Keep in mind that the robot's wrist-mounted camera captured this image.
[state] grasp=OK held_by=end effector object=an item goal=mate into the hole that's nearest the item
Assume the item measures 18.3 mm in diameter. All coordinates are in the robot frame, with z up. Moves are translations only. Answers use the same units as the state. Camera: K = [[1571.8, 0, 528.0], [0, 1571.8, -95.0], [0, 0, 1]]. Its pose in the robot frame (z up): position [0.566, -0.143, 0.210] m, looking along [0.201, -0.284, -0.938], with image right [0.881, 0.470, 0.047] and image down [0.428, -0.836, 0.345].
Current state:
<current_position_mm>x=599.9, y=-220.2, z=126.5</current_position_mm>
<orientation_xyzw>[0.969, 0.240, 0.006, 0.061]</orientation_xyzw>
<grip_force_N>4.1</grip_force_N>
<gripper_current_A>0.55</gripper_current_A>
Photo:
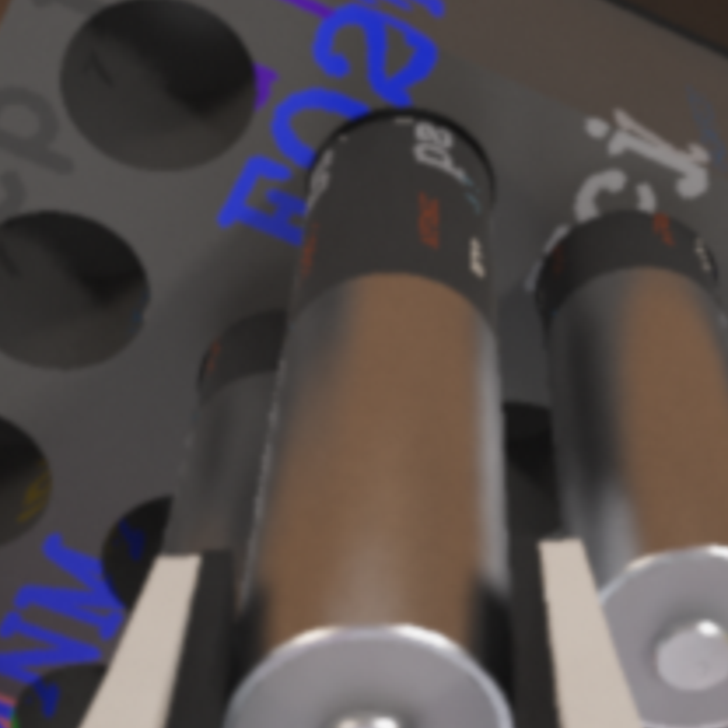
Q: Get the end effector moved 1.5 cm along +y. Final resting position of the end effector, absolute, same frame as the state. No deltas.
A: x=599.9, y=-205.2, z=126.5
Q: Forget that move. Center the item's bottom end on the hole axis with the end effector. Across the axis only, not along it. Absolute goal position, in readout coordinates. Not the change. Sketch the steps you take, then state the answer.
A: Now at x=599.9, y=-220.2, z=126.5
Move by x=0.0, y=-0.1, z=0.0
x: 599.9 + 0.0 = 599.9
y: -220.2 - 0.1 = -220.3
z: 126.5 + 0.0 = 126.5
So: x=599.9, y=-220.3, z=126.5
